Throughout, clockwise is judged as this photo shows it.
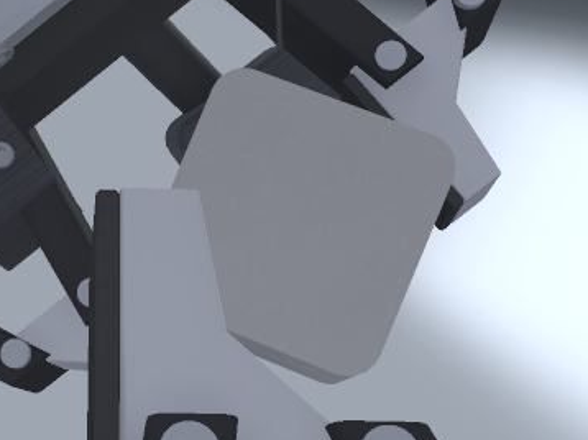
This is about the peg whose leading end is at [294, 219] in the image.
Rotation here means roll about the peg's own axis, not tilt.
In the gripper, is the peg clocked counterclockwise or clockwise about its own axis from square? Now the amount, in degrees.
Counterclockwise, 29.2°

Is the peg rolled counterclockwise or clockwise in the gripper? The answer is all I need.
Counterclockwise
